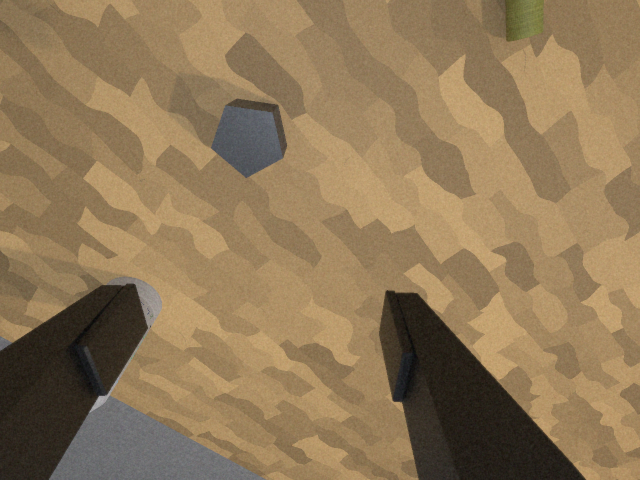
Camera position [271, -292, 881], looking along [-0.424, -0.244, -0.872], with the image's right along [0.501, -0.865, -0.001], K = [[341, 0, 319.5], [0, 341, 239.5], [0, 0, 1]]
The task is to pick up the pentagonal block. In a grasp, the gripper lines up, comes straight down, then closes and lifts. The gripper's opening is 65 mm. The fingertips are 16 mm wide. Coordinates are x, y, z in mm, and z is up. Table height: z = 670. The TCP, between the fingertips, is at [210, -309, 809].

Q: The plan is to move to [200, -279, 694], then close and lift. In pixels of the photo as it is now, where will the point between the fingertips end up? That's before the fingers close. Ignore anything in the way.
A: [235, 162]

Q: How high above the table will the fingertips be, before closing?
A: 24 mm

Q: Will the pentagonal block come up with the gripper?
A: Yes

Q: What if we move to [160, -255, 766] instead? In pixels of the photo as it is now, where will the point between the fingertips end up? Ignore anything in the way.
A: [104, 269]

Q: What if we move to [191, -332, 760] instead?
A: [308, 283]
